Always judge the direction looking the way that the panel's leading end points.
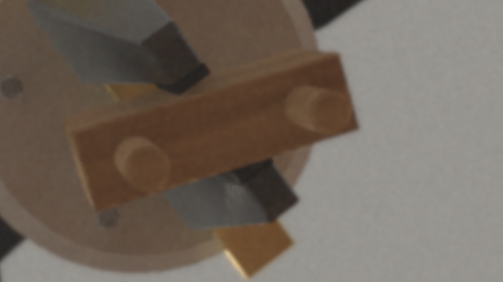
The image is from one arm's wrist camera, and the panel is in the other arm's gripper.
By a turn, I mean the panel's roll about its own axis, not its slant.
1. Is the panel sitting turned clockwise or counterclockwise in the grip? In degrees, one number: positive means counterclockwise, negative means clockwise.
+19.6
